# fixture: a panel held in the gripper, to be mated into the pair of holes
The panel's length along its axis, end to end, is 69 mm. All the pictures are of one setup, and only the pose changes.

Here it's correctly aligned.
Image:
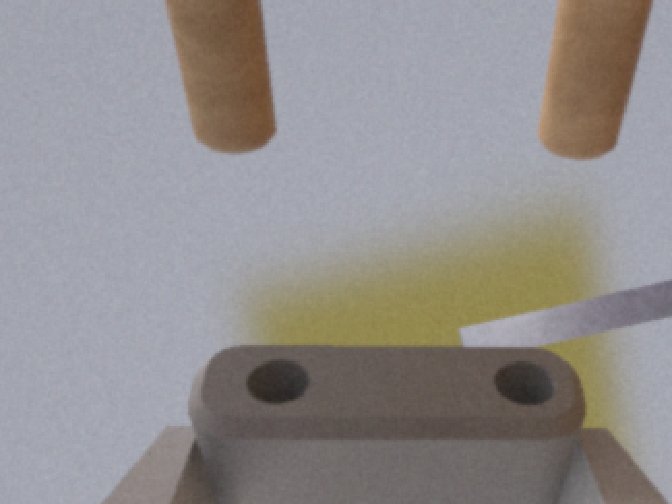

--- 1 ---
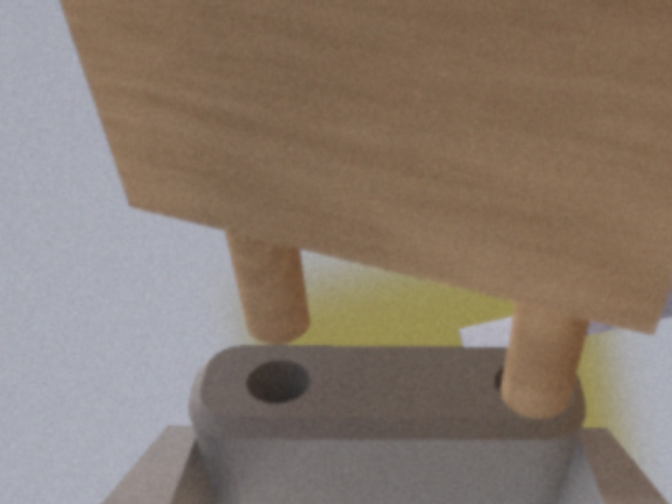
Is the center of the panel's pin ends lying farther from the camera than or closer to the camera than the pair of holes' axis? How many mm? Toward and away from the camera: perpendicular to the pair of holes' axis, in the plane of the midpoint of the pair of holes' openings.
closer, 4.3 mm

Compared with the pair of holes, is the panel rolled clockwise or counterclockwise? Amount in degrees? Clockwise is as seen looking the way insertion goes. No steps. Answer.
clockwise, 22°

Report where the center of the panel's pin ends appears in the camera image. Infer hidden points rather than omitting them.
(401, 361)

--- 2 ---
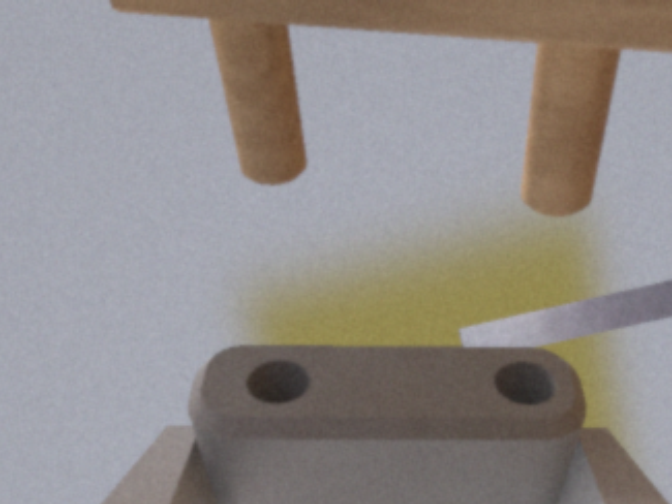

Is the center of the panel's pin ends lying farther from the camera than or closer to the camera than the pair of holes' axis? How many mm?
farther, 7.2 mm

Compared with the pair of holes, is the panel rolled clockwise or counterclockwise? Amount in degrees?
clockwise, 14°

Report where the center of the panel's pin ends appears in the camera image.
(410, 185)

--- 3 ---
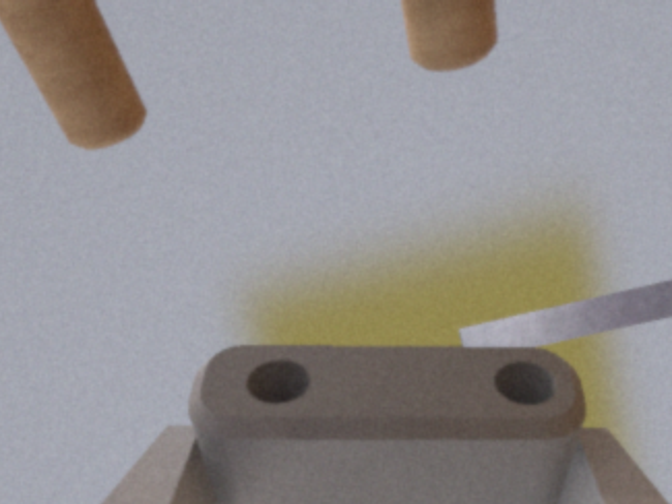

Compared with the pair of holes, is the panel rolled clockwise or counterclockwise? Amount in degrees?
counterclockwise, 1°

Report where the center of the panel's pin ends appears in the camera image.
(277, 94)

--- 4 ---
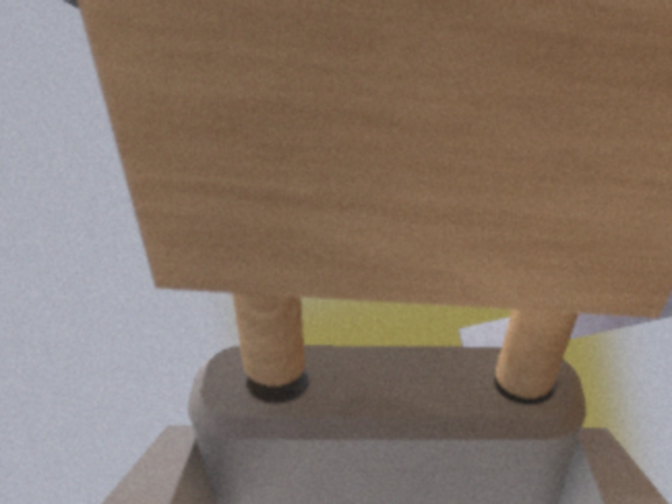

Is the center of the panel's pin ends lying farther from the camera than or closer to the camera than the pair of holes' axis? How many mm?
farther, 0.1 mm

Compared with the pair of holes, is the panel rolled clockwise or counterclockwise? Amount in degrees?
0°

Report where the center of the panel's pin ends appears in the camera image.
(401, 373)

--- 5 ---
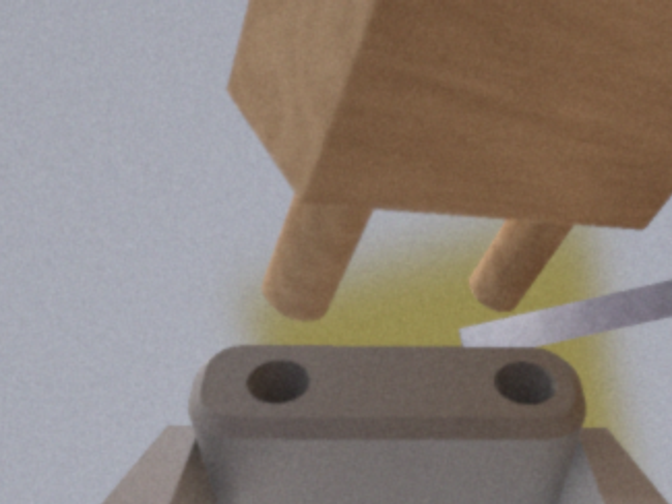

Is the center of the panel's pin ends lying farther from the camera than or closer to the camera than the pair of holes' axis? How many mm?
farther, 5.8 mm

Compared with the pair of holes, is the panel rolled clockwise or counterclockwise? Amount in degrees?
counterclockwise, 32°

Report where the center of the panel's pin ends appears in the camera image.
(403, 298)
